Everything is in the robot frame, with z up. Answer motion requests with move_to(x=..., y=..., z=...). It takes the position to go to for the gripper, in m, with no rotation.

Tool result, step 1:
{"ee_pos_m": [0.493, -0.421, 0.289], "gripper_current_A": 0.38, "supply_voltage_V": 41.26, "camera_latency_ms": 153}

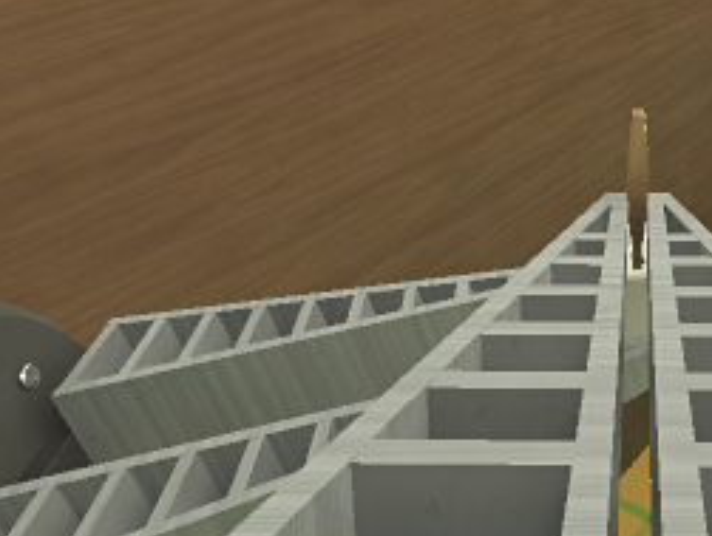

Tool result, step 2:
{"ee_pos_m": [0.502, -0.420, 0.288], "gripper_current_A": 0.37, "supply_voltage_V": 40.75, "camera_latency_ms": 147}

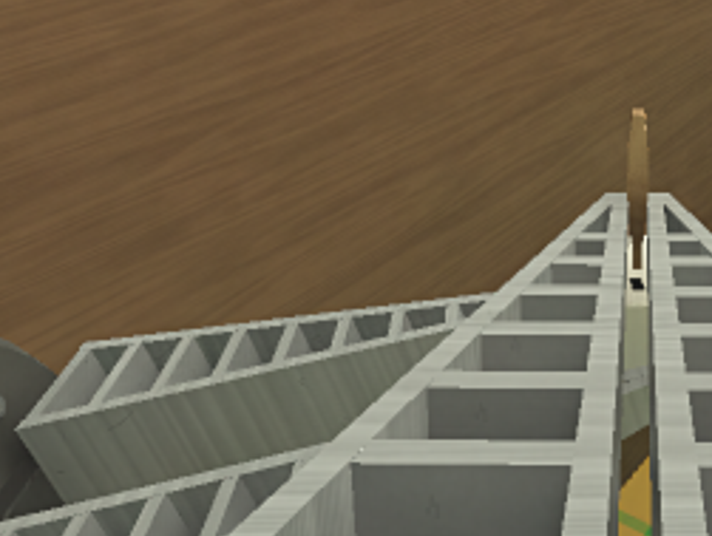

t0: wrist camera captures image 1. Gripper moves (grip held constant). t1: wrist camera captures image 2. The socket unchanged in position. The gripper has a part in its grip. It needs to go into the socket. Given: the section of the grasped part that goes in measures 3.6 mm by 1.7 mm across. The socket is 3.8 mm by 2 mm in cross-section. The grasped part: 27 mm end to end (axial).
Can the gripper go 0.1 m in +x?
move_to(x=0.602, y=-0.420, z=0.288)
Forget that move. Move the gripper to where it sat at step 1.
move_to(x=0.493, y=-0.421, z=0.289)
